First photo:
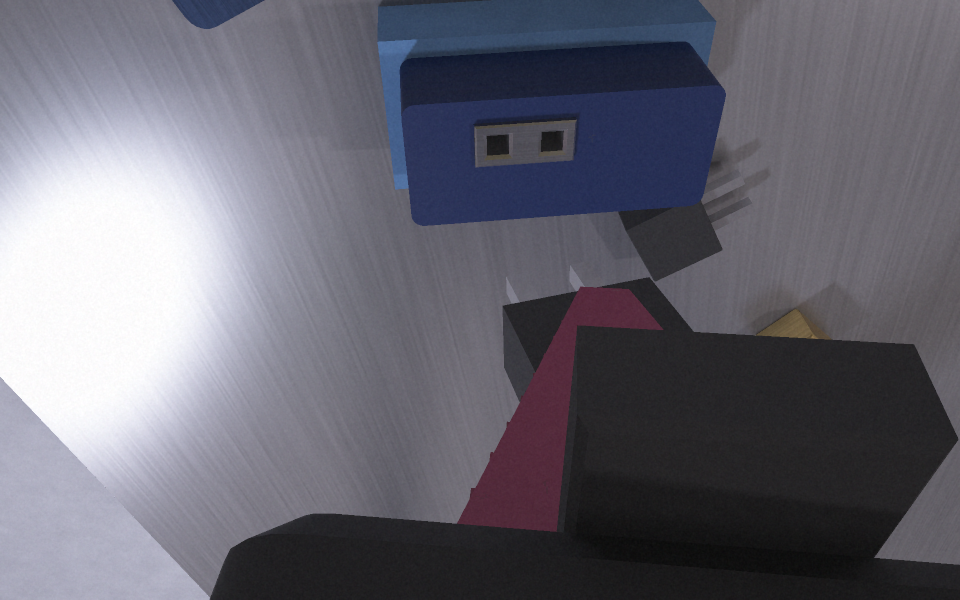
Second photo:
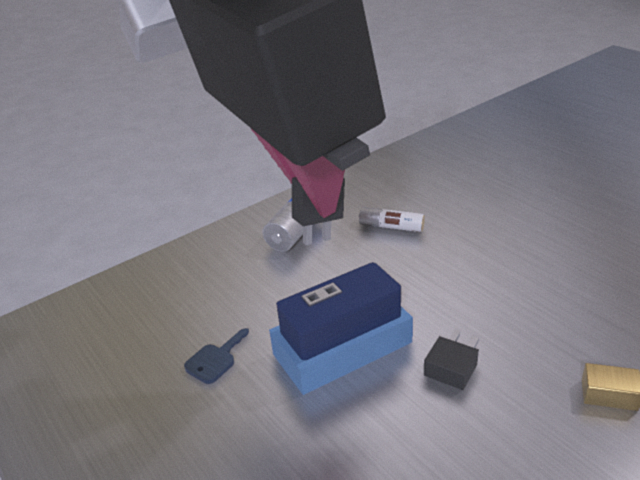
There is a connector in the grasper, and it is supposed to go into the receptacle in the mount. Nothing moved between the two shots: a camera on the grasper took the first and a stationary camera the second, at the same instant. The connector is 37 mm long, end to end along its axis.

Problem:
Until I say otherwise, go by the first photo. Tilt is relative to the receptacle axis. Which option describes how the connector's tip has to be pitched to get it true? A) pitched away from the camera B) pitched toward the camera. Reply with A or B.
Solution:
B
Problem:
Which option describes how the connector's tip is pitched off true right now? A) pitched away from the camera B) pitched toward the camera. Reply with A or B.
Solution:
A
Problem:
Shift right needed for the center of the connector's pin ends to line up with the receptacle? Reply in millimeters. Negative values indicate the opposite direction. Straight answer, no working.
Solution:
+2.5
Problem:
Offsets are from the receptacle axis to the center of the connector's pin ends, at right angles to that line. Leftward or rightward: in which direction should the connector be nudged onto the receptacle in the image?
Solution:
Rightward
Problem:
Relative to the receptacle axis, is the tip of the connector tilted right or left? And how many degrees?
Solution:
left, 11°
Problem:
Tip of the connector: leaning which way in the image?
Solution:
Left
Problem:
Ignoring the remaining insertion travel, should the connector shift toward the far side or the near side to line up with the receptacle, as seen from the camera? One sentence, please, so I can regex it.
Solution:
It should shift toward the near side.
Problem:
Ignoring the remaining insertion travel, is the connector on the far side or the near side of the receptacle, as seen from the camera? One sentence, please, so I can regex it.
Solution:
It is on the far side.
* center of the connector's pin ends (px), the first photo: [547, 277]
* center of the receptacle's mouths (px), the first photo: [525, 144]
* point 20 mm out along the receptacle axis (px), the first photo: [540, 197]
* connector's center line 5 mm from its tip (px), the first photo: [557, 292]
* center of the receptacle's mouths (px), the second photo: [321, 293]
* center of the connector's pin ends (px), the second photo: [317, 241]
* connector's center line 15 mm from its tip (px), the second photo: [317, 216]
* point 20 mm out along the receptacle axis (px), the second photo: [319, 266]
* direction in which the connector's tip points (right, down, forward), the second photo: [-0.02, 0.91, 0.42]
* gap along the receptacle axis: 40.5 mm
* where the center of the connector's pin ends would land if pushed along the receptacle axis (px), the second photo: [321, 297]
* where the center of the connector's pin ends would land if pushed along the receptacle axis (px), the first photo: [517, 158]
